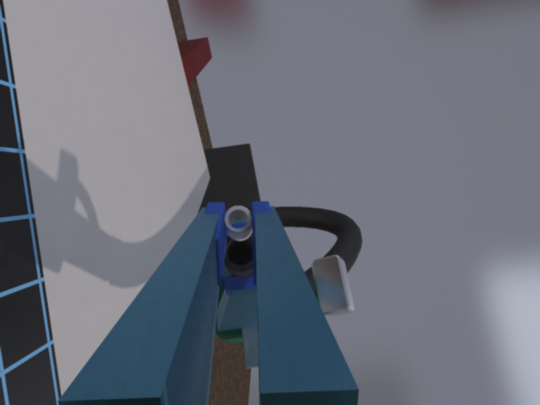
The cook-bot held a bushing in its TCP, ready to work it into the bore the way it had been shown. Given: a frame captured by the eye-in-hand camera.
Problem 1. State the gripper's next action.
Shift the bushing 8.0 mm down in the image. Then slide it straight in.
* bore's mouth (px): x=240, y=251
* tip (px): x=239, y=228
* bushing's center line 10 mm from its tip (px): x=238, y=222
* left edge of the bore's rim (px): x=226, y=251
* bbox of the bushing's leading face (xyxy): [227, 216, 252, 240]
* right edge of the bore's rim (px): x=253, y=251
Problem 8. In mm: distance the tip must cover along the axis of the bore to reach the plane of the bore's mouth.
Unclear from nearly end-on: about 0 to 11 mm. A look from the side would settle it.
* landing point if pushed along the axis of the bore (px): x=240, y=230
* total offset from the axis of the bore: 8.0 mm
